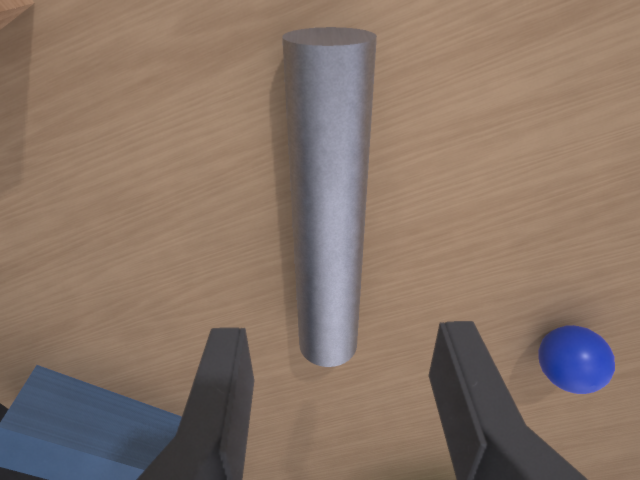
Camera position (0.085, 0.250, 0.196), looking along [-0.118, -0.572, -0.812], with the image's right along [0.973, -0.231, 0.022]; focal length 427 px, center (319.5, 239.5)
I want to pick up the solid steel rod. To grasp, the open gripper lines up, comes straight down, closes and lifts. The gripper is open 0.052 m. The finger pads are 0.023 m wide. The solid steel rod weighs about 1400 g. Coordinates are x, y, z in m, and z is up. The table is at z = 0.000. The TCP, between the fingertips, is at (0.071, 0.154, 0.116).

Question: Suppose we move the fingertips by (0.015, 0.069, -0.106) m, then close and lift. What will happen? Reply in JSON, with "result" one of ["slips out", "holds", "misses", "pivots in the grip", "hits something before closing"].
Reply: {"result": "pivots in the grip"}
